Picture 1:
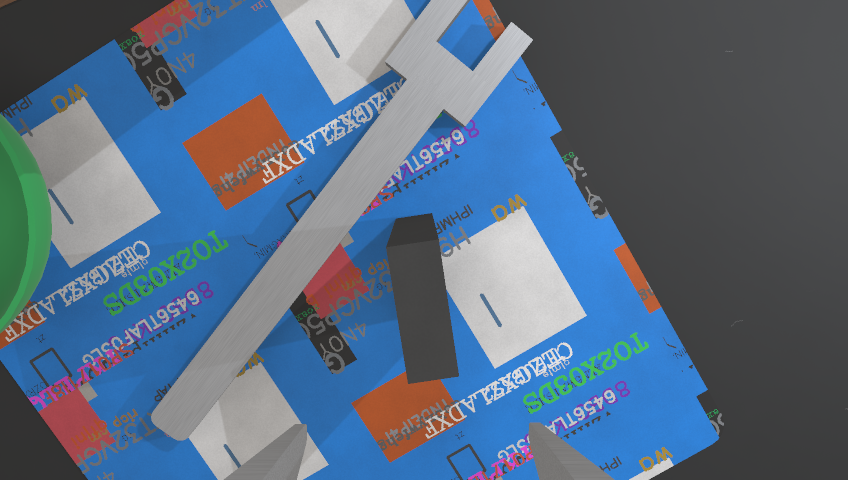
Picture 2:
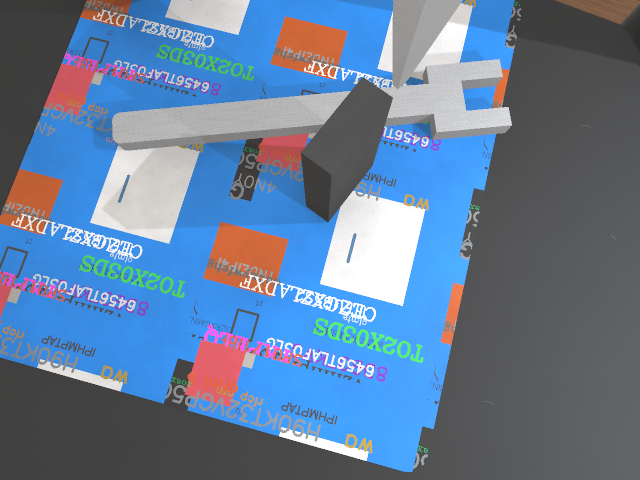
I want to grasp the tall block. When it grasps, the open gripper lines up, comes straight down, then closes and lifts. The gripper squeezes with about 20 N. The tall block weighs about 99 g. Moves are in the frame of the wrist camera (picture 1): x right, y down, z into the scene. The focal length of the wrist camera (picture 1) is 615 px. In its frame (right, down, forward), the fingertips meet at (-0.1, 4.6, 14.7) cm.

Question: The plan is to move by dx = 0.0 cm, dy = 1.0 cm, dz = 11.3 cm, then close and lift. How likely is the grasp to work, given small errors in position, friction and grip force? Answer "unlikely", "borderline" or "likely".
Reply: borderline

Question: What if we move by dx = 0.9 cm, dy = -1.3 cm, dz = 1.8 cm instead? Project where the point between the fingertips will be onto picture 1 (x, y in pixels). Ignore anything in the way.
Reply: (452, 363)
